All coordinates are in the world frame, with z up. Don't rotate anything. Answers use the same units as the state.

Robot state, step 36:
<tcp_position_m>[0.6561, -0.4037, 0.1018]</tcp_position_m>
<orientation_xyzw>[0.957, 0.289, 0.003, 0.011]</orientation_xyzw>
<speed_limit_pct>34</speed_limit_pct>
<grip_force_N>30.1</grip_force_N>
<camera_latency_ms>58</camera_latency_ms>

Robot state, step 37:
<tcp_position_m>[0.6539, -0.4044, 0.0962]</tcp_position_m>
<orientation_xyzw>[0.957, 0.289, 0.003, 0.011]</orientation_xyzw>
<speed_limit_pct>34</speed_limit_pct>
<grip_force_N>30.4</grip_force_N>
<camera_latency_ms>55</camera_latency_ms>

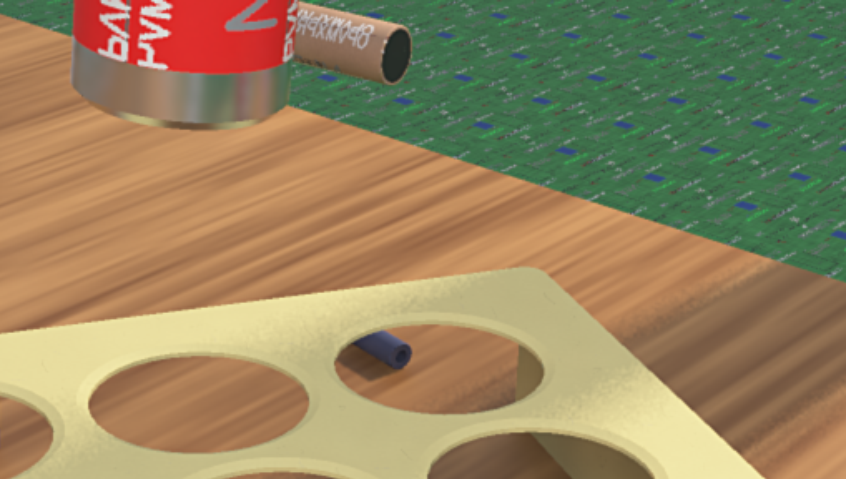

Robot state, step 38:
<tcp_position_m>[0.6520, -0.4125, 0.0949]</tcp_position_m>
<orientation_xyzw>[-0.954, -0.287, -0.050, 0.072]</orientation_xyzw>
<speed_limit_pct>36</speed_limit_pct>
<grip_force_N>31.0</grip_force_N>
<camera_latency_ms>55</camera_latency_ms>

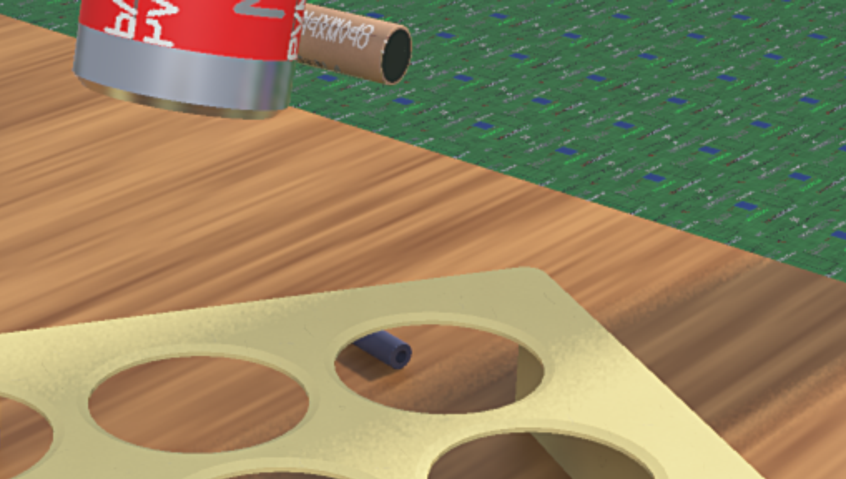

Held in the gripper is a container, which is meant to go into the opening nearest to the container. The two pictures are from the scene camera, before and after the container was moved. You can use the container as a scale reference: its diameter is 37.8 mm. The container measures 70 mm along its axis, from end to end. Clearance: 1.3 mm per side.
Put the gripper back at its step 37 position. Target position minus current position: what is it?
[0.0019, 0.0081, 0.0013]
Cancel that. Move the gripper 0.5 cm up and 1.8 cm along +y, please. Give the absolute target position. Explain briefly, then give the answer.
Now at [0.6520, -0.4125, 0.0949]
Move by [0.0000, 0.0180, 0.0050]
x: 0.6520 + 0.0000 = 0.6520
y: -0.4125 + 0.0180 = -0.3945
z: 0.0949 + 0.0050 = 0.0999
So: [0.6520, -0.3945, 0.0999]
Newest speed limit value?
36%
